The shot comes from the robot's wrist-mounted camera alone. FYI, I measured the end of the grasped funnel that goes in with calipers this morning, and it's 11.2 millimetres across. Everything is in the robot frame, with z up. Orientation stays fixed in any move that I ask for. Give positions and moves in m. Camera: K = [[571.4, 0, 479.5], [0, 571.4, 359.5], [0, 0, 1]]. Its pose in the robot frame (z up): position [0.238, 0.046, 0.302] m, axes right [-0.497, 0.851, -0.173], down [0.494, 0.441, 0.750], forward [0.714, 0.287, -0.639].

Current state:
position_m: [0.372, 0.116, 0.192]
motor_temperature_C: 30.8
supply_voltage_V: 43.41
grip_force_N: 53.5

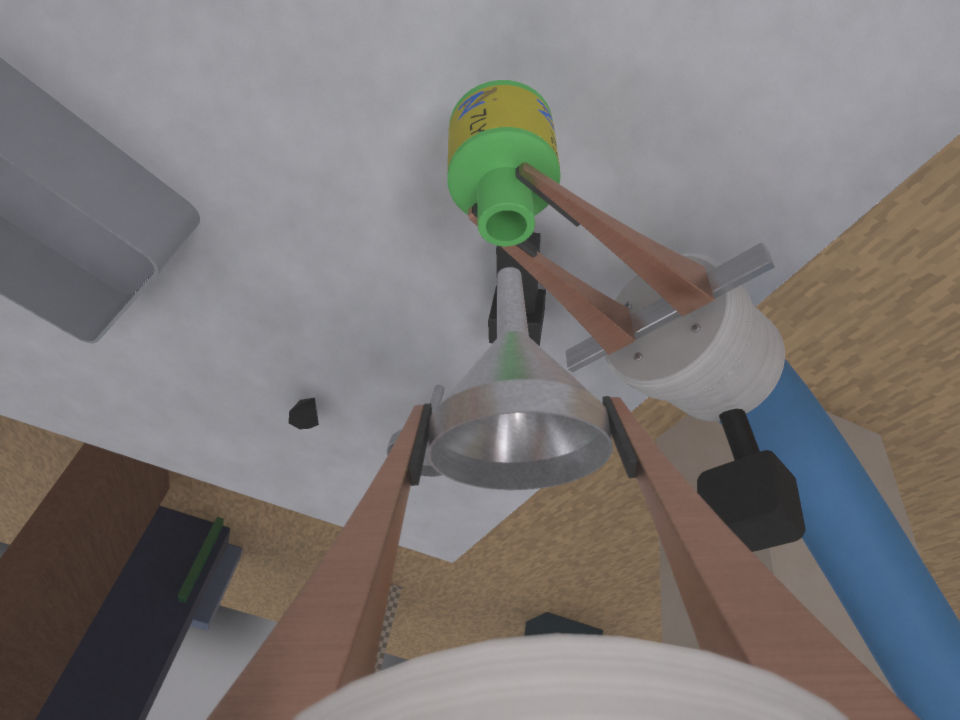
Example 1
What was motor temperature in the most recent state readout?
30.8 C
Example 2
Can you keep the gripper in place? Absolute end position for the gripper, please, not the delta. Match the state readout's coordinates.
[0.372, 0.116, 0.192]
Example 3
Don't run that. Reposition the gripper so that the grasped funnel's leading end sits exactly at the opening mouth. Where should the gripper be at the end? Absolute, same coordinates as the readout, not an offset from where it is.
[0.372, 0.110, 0.166]
